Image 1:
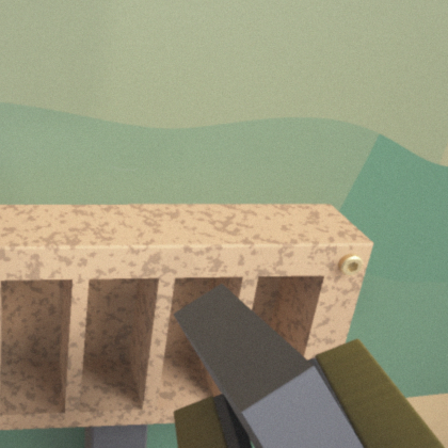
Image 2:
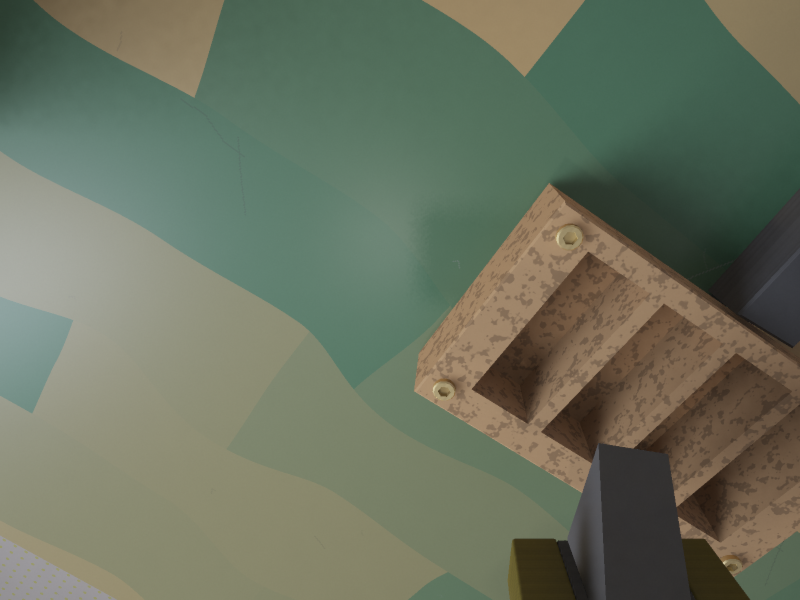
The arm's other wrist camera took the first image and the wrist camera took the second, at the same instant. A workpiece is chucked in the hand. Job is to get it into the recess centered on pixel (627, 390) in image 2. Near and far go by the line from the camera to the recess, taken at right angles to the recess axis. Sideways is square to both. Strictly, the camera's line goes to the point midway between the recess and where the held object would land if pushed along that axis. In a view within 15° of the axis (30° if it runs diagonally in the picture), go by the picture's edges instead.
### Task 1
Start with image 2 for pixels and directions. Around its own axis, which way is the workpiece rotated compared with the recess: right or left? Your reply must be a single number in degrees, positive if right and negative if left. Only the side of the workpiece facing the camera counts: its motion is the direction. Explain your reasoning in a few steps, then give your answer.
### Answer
Across its leading end, its midline runs from [581, 494] to [642, 505]
Matched to the recess, that would run from [588, 487] to [634, 512]
So it's rolled about 33° left
Answer: -33
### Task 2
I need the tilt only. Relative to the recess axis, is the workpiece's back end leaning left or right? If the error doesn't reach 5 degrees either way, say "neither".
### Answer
left
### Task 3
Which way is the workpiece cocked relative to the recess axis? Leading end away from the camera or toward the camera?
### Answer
toward
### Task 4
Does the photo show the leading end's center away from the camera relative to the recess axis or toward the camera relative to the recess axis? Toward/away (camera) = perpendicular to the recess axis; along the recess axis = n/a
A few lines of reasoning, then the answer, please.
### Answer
Image 2: leading end at [611, 500], recess at [627, 390]
Image 1: leading end at [242, 373], recess at [197, 346]
Let g be the gap along the axis, d the offset away from image 2's camera, and s the offset to the right in image 2
s ≈ -12.9 mm
In image 2 it looks 19.0 mm out along the axis: 0.59 g + 0.81 d + 0.06 s = 19.0
In image 1 it looks 8.1 mm out along the axis: 0.72 g - 0.57 d + 0.4 s = 8.1
Solving: g = 23.9 mm, d = 7.0 mm
Answer: away
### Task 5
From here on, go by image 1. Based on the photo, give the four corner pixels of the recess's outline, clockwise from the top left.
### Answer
[174, 277], [243, 276], [218, 406], [156, 409]
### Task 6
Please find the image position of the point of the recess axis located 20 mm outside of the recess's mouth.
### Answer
[225, 409]
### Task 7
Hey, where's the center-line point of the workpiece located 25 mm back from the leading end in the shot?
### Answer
[298, 443]
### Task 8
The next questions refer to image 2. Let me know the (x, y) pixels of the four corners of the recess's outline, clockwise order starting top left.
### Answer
[664, 303], [723, 343], [595, 465], [540, 432]
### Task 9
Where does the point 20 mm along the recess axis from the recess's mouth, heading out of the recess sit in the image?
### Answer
[655, 442]
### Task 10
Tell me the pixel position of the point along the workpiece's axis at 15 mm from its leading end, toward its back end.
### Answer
[616, 572]
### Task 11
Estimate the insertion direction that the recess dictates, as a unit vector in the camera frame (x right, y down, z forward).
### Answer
[0.09, -0.39, 0.92]
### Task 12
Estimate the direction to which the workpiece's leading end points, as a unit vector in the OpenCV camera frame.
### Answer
[0.23, -0.64, 0.73]
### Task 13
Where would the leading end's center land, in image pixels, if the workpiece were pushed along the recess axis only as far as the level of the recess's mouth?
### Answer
[585, 430]
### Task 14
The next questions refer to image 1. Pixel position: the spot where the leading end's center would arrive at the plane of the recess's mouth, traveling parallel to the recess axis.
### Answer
[206, 300]
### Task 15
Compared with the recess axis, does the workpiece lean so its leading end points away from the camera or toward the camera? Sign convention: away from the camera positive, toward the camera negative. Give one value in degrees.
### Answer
19
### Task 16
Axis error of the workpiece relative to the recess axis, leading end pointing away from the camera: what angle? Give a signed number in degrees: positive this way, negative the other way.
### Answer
19
